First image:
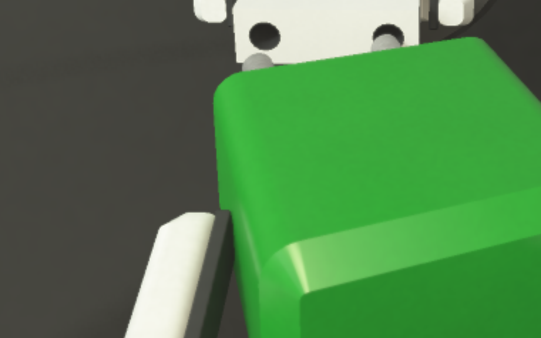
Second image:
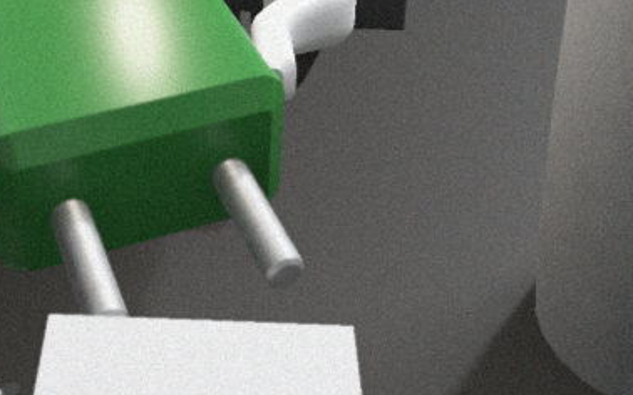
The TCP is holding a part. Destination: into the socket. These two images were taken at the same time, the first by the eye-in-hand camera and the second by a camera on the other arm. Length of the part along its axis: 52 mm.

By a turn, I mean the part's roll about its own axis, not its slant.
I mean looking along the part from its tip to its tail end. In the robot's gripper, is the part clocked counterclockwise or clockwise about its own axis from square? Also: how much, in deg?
0°
